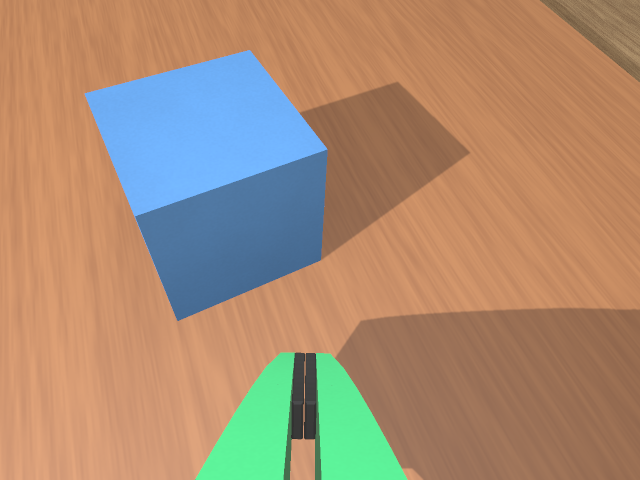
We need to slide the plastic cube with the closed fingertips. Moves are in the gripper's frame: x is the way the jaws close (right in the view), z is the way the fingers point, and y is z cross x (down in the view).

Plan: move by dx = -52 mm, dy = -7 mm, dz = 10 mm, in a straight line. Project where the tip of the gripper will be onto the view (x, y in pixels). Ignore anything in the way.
(102, 319)

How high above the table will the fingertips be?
14 mm

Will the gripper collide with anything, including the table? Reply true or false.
false

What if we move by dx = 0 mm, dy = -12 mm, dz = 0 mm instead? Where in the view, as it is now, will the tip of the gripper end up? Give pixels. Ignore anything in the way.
(305, 324)

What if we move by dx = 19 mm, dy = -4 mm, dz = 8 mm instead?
(380, 339)
